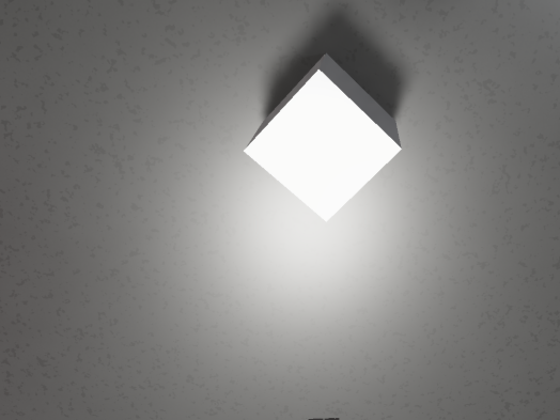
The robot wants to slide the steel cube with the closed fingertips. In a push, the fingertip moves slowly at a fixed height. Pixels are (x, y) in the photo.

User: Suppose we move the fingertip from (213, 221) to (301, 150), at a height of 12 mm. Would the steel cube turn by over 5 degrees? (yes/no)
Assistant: no
